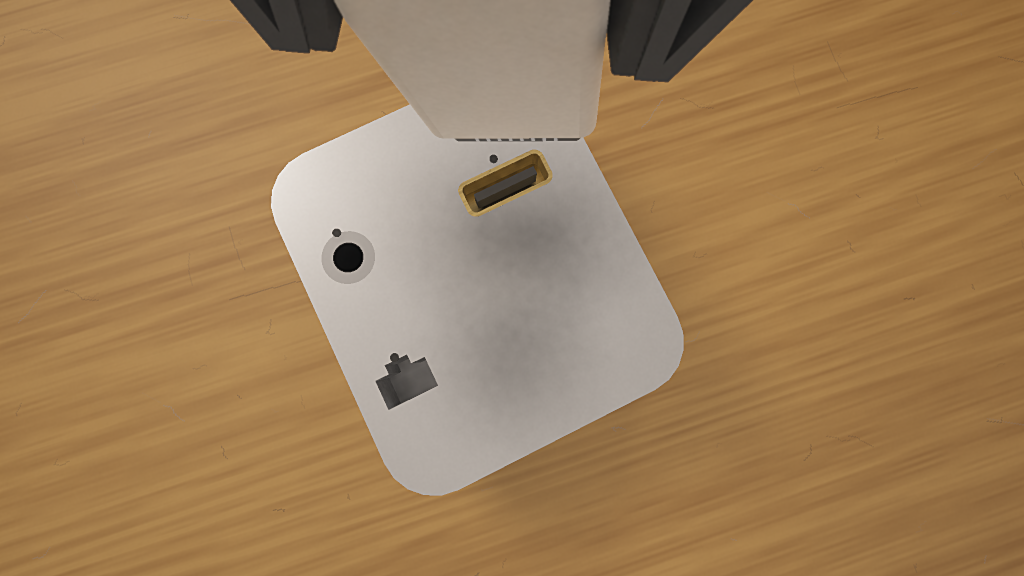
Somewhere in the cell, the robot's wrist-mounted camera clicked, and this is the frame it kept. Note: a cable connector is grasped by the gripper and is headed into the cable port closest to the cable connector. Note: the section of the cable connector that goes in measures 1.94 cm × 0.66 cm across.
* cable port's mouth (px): (505, 182)
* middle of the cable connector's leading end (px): (517, 120)
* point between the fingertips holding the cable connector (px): (478, 7)
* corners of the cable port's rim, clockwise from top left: (460, 187), (537, 151), (550, 177), (473, 214)
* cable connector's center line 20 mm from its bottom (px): (500, 59)
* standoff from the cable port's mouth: 46 mm
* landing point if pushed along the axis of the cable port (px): (514, 202)
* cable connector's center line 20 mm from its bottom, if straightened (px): (520, 48)
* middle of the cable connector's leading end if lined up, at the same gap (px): (504, 91)
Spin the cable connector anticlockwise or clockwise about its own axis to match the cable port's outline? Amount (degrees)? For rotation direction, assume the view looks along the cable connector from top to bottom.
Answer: 28 degrees anticlockwise
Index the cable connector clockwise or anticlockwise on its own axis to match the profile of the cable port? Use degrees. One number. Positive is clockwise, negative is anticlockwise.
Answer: -28
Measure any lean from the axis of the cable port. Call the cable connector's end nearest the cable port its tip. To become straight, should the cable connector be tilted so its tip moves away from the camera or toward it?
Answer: It should be tilted so its tip moves toward the camera.
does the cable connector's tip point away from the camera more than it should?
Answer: yes
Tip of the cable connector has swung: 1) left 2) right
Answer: 2
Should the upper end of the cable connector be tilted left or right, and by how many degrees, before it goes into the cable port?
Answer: Right, 7 degrees
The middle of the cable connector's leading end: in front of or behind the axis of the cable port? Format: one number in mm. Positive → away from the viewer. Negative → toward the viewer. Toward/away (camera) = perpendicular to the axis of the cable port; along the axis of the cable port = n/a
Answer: -5
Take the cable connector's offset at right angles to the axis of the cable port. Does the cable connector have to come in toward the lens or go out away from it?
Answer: out
